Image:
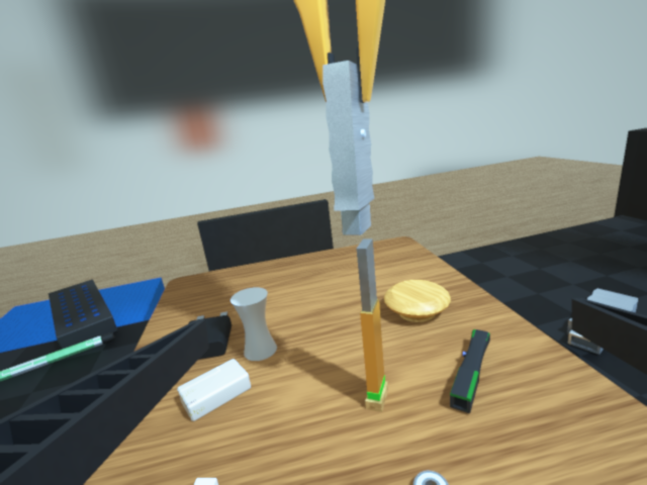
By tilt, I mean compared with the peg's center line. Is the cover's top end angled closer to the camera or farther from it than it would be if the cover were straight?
It's angled farther from the camera.
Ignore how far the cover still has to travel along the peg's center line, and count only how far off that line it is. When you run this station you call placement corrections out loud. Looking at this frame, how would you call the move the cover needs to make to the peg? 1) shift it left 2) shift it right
2
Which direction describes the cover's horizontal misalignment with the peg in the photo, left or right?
Left
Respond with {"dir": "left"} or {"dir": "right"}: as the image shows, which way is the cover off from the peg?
{"dir": "left"}
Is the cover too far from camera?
No
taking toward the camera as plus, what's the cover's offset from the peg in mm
+8 mm
